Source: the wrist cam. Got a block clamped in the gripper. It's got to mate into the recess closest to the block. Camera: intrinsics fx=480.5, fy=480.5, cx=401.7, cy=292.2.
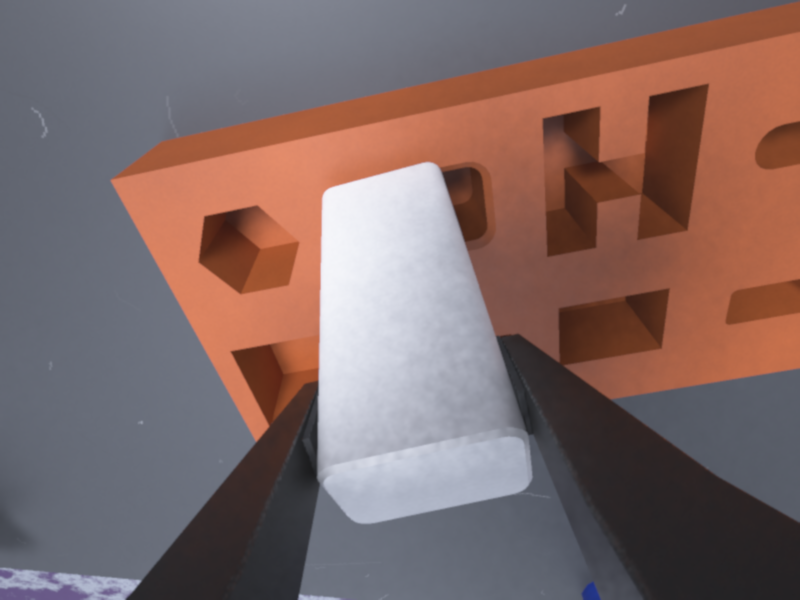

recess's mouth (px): (428, 216)
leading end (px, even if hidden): (388, 207)
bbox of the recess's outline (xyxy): [362, 166, 490, 261]
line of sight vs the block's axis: 34 degrees
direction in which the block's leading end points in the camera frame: [-0.11, -0.69, 0.72]
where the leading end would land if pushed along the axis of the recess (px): (387, 204)
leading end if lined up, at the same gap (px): (429, 220)
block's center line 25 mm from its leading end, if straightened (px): (389, 255)
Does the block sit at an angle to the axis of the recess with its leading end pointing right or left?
left
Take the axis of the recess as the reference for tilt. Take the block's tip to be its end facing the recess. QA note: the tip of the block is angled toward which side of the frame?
Left
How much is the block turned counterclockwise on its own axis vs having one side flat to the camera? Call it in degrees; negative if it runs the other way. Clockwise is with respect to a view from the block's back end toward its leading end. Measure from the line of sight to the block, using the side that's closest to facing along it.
+7
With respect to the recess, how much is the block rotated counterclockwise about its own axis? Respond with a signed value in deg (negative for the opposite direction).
+3
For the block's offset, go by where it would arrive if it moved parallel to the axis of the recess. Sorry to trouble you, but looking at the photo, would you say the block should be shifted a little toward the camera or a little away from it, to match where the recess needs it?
away
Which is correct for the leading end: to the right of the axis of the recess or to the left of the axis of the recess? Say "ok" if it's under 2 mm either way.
left
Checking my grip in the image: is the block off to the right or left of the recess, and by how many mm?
Left, 10.2 mm
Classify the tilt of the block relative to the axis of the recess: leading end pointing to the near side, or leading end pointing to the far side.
near side
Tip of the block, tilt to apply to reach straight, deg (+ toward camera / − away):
-11°
